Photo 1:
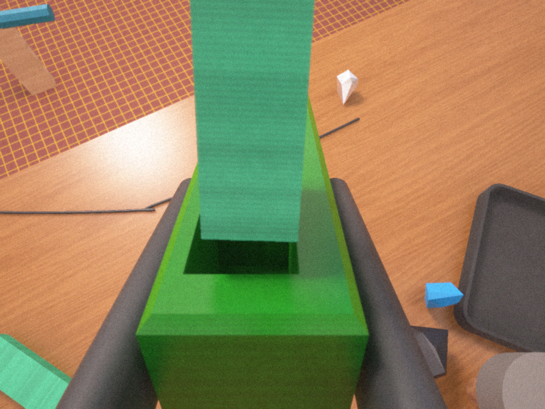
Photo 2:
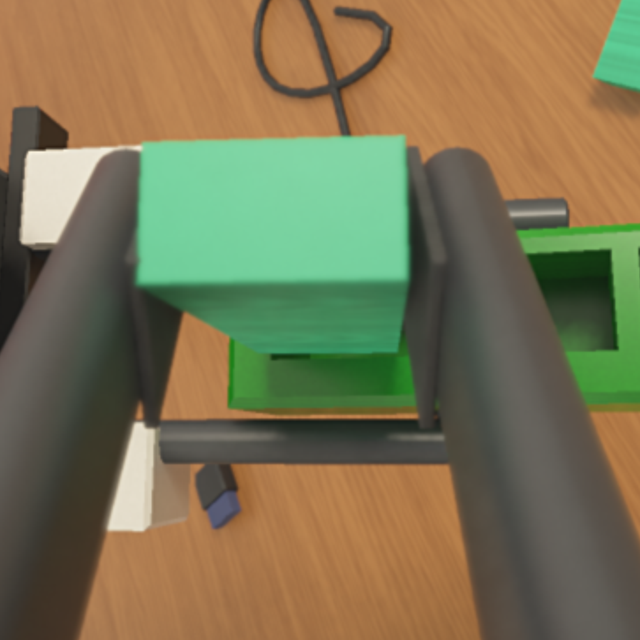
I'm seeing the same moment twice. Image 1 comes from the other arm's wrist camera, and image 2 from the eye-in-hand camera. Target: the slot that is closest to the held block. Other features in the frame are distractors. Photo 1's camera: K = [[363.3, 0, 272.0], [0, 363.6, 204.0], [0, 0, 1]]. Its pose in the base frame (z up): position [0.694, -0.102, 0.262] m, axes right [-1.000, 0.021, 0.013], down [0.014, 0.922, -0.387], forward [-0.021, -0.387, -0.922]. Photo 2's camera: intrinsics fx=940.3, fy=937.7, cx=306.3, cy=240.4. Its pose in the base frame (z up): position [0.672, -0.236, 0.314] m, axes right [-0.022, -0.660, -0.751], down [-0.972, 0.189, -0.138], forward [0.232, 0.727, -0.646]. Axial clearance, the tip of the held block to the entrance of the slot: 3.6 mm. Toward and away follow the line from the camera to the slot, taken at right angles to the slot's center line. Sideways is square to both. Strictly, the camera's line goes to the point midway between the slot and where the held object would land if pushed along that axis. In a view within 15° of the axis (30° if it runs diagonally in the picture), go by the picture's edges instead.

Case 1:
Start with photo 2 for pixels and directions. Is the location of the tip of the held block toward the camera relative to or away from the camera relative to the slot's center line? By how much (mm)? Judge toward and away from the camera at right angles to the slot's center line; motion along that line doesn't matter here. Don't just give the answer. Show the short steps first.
Photo 2: tip at (327, 315), slot at (345, 310)
Photo 1: tip at (253, 206), slot at (246, 217)
Let g be the gap along the axis, d the offset away from photo 2's camera, and s the offset downward in photo 2
s ≈ 2.2 mm
In photo 2 it looks 2.0 mm out along the axis: 0.29 g + 0.96 d - 0.02 s = 2.0
In photo 1 it looks 1.6 mm out along the axis: 0.8 g - 0.48 d - 0.35 s = 1.6
Solving: g = 3.6 mm, d = 1.0 mm
Answer: 1.0 mm away
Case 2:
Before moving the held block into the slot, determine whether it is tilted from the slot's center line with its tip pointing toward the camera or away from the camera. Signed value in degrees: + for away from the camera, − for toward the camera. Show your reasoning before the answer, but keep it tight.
If it were straight, the held block would be seen about 17° from end-on
It's seen about 7° from end-on
Its rear end leans 17 - 7 = 10° toward the camera, so its tip points away from the camera
Answer: +10
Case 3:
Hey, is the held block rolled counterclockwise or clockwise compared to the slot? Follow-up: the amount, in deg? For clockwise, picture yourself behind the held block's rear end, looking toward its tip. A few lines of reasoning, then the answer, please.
Across its tip, its midline runs from (260, 316) to (396, 315)
Matched to the slot, that would run from (260, 316) to (396, 314)
So it's rolled about 0°
Answer: 0°
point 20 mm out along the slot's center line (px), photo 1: (240, 99)
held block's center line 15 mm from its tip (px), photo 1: (255, 108)
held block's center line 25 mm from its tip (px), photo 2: (317, 295)
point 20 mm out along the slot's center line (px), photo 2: (312, 290)
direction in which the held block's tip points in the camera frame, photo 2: [0.08, 0.19, 0.98]
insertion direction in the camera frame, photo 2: [0.28, 0.22, 0.93]
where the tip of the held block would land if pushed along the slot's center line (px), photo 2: (333, 318)
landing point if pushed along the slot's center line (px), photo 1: (254, 224)
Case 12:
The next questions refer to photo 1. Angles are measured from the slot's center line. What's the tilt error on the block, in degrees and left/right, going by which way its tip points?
3° left
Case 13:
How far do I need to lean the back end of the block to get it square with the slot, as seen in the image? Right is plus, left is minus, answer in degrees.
-3°
